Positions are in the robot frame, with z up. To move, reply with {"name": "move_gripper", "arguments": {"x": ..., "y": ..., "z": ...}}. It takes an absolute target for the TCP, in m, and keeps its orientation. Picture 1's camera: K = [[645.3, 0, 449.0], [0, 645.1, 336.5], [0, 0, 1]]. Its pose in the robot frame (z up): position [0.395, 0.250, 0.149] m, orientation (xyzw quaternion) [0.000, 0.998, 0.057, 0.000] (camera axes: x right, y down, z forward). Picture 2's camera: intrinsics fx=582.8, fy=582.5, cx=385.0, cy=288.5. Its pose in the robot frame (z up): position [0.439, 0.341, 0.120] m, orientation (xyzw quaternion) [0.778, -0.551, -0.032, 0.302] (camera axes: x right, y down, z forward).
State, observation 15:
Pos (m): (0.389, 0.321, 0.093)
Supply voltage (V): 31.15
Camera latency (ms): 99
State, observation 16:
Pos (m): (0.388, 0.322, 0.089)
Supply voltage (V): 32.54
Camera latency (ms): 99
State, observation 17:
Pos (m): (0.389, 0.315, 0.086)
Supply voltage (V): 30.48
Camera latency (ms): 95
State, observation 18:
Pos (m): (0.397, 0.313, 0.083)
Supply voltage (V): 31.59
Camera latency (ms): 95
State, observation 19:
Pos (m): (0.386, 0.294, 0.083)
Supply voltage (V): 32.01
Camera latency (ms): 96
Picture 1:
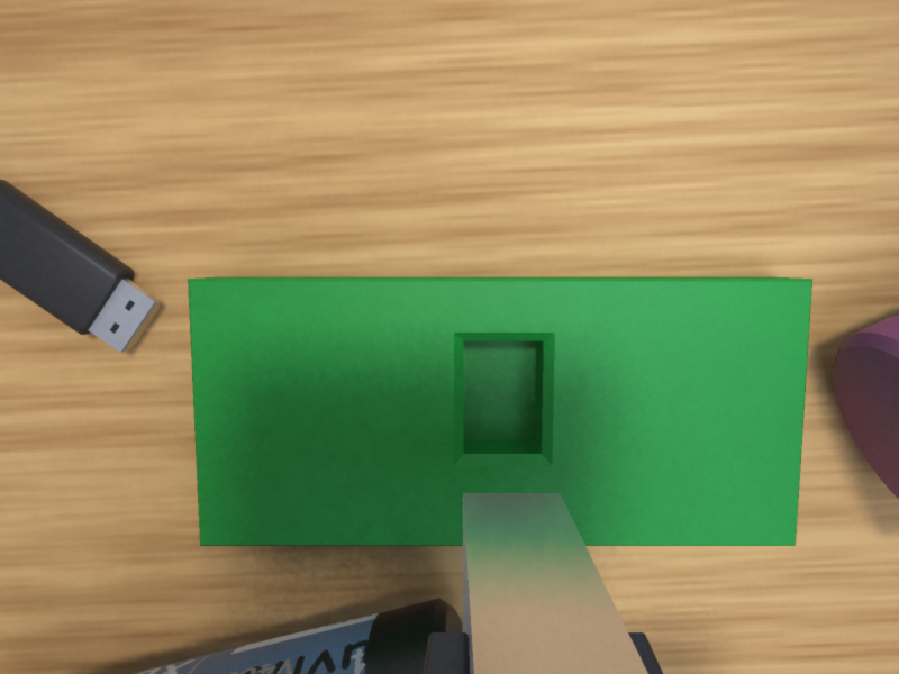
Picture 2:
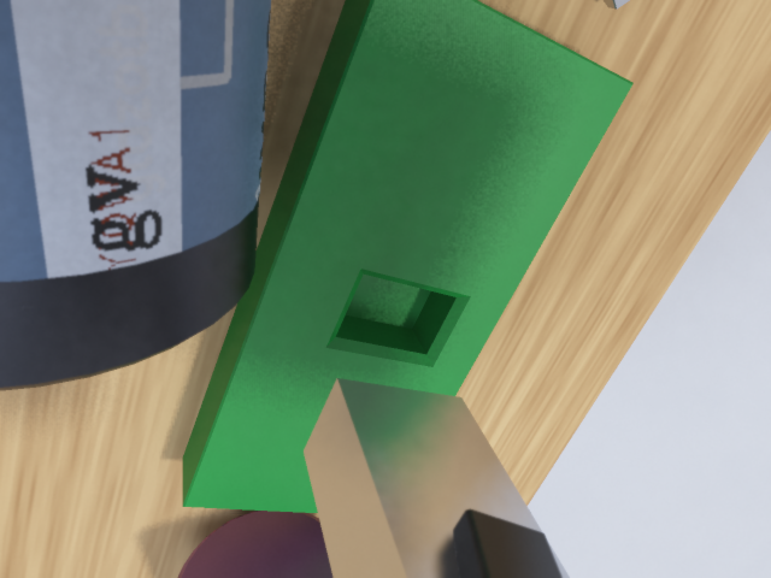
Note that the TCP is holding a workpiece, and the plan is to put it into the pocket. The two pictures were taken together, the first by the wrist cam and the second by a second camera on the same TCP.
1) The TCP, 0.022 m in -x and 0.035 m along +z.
{"name": "move_gripper", "arguments": {"x": 0.364, "y": 0.294, "z": 0.118}}
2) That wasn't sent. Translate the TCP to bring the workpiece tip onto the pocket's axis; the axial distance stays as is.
{"name": "move_gripper", "arguments": {"x": 0.384, "y": 0.277, "z": 0.083}}
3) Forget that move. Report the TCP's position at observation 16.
(0.388, 0.322, 0.089)
